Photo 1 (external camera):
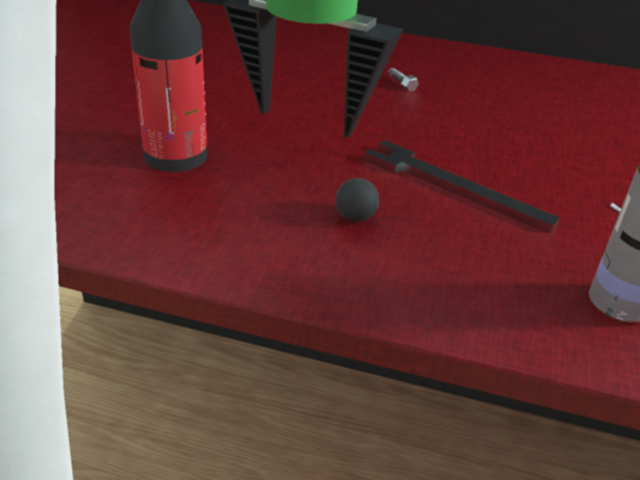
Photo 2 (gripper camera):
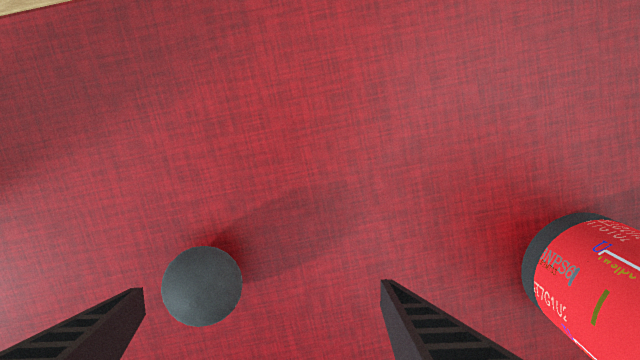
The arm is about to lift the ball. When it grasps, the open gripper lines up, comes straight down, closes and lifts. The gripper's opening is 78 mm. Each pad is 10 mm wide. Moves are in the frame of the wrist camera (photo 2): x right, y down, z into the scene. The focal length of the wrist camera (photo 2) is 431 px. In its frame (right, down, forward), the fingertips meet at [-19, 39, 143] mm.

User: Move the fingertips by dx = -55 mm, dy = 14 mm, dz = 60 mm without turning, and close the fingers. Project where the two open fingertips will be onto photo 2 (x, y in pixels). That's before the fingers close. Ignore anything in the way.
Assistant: [79, 294] and [246, 288]

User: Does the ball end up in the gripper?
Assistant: No

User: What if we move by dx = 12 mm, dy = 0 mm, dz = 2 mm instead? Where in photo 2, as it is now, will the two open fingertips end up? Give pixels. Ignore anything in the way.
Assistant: [182, 299] and [415, 291]

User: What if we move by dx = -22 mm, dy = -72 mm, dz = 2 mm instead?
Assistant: [82, 84] and [315, 80]

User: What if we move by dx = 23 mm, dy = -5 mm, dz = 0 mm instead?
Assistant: [215, 284] and [450, 276]

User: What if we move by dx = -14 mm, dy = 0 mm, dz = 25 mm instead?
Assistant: [134, 282] and [334, 276]

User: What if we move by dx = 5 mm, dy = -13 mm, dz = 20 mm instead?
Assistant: [178, 251] and [385, 244]

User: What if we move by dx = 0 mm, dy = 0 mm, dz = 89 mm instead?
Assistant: [212, 254] and [357, 249]

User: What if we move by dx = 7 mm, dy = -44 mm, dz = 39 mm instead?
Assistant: [198, 169] and [383, 164]
